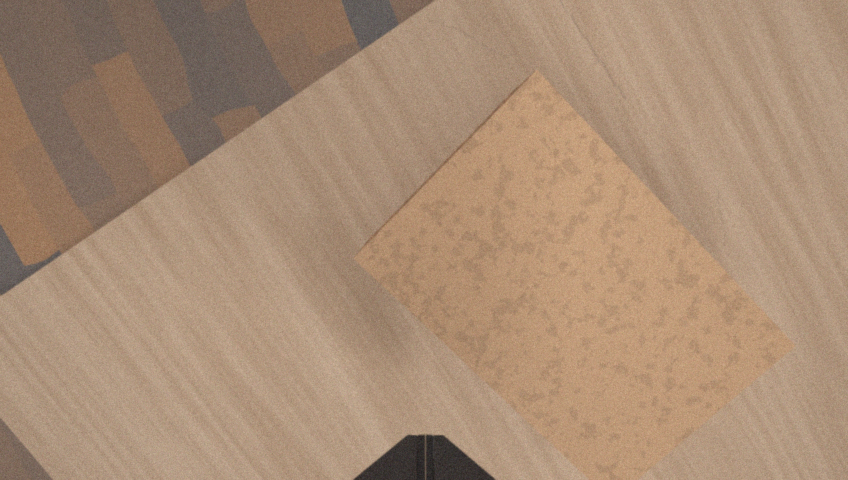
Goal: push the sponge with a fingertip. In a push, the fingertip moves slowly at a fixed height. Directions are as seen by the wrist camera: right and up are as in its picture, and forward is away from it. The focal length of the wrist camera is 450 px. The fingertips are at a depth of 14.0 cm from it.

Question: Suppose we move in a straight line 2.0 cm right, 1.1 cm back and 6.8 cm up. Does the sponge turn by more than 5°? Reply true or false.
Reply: true

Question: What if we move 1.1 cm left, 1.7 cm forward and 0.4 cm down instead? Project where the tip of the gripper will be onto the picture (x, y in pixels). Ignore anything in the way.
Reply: (394, 431)

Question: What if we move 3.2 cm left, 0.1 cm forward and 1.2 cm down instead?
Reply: (321, 478)

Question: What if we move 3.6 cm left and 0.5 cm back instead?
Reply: (303, 449)
